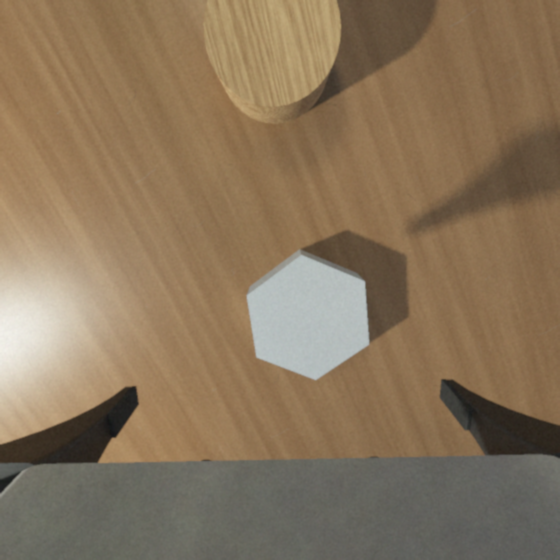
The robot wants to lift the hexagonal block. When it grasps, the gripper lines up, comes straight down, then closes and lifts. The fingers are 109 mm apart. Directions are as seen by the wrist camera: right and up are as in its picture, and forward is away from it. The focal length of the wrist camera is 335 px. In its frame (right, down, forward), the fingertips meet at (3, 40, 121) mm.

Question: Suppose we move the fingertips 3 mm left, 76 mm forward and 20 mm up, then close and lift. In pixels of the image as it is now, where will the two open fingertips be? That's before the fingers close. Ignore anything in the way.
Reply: (186, 317) and (372, 312)

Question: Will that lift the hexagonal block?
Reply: Yes

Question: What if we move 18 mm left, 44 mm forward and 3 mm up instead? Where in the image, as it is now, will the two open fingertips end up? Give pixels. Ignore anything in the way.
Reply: (138, 358) and (360, 353)

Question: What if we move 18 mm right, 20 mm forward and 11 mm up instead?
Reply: (199, 353) and (458, 347)

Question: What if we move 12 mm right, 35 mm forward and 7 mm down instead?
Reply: (195, 384) and (430, 378)

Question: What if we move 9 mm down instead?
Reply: (138, 419) and (439, 412)

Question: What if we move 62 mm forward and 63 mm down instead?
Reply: (185, 471) and (385, 468)

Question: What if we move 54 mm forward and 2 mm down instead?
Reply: (181, 363) and (390, 358)

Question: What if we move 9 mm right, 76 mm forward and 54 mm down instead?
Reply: (207, 442) and (392, 438)
